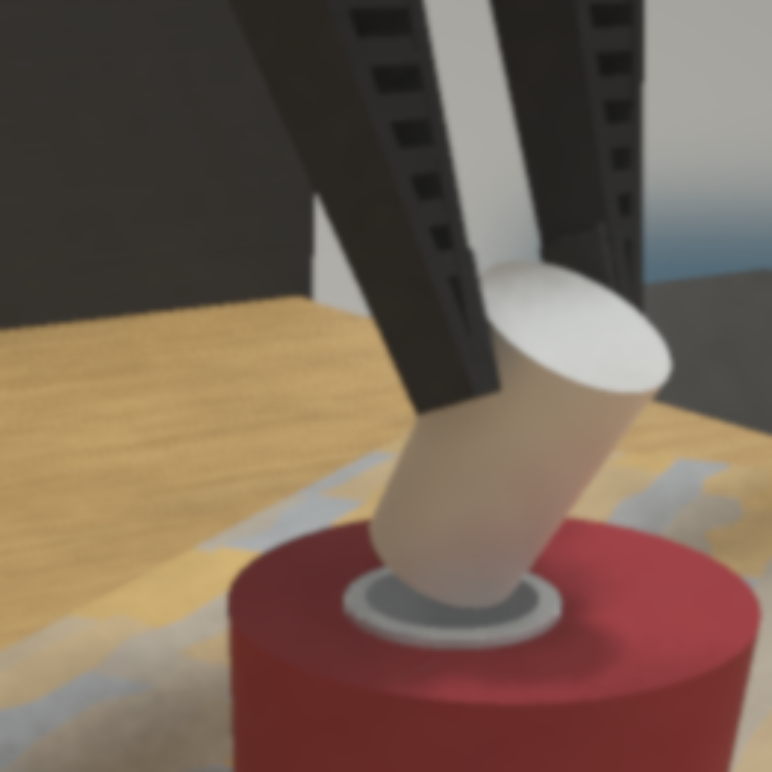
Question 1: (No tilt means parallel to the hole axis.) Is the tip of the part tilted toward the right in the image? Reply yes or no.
no

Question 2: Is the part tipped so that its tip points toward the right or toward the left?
Its tip points toward the left.

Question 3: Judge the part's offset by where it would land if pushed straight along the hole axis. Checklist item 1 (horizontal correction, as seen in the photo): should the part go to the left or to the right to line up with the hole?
Right

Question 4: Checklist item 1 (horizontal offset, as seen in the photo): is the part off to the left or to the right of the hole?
Left

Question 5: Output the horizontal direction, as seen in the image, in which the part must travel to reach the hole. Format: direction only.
right

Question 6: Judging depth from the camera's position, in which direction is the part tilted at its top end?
Toward the camera's position

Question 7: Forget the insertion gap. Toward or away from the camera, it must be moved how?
Toward the camera

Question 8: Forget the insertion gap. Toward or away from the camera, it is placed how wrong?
Too far away from the camera

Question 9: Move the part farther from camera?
No
